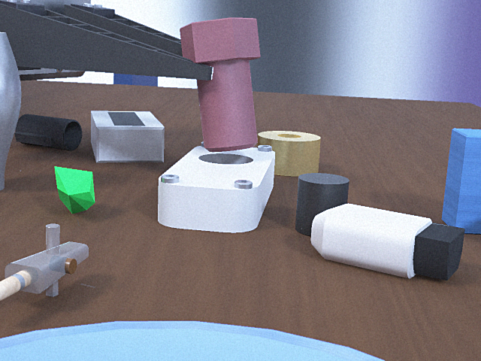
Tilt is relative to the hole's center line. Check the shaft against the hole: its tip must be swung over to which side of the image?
Left
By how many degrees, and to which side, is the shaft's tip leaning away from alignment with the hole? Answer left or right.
9 degrees, right
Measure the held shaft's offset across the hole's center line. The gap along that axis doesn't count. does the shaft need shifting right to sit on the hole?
no
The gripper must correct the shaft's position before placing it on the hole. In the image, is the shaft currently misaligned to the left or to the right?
To the right
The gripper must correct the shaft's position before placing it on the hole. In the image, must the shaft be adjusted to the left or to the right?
To the left
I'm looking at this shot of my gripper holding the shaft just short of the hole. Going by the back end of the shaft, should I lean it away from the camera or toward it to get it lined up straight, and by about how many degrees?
Toward the camera, 6°
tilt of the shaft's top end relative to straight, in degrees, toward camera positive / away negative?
-6°
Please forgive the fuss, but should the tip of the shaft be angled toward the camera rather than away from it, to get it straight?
No
